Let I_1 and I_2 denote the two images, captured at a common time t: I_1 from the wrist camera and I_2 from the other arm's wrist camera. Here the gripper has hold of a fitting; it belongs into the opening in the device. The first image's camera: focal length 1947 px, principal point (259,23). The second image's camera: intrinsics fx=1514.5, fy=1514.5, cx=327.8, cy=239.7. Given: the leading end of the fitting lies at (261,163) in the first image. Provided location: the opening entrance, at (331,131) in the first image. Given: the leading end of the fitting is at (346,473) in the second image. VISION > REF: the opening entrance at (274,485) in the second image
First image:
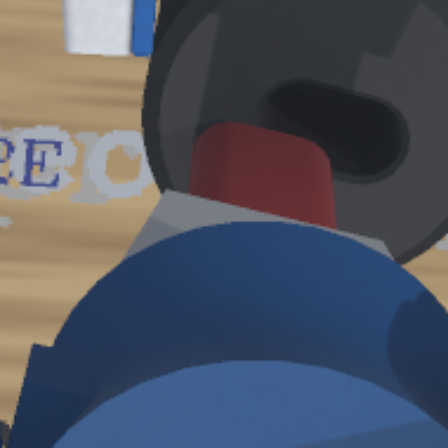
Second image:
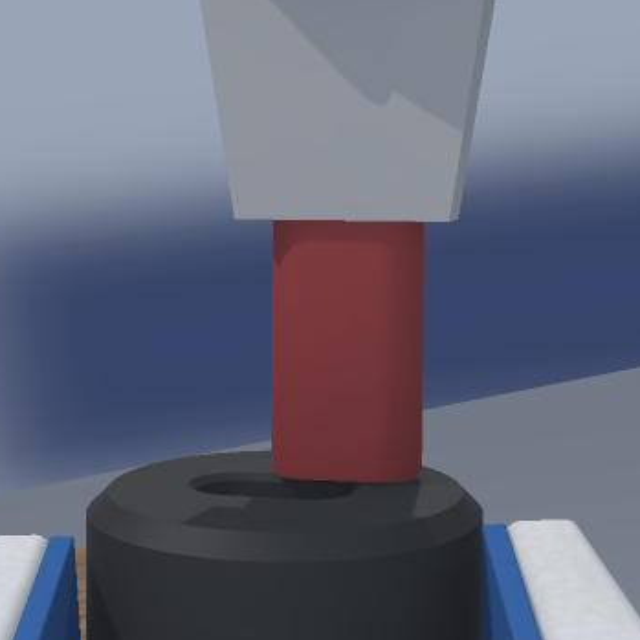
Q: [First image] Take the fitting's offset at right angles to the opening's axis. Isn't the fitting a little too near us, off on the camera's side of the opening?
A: No

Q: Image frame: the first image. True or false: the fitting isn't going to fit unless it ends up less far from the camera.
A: True

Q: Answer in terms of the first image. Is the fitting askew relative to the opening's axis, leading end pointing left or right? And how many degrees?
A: 0°

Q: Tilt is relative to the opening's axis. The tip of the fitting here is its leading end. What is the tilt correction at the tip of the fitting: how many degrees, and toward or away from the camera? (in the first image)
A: 2° away from the camera

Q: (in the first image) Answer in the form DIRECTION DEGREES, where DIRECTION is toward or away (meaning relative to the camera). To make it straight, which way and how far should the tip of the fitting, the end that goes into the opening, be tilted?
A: away 2
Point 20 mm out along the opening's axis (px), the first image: (340,219)
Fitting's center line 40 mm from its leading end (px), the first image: (260,389)
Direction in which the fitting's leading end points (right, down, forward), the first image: [0.00, -0.30, 0.95]
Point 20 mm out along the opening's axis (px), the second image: (276,229)
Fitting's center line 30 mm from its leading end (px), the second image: (349,97)
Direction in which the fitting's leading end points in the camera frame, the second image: [-0.01, 1.00, 0.04]
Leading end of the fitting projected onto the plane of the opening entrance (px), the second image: (346,476)
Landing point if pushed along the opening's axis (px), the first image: (261,162)

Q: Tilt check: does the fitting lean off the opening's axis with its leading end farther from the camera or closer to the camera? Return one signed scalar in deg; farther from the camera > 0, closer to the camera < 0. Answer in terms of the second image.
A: -2

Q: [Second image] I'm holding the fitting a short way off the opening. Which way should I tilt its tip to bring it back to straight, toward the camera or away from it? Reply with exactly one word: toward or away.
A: away
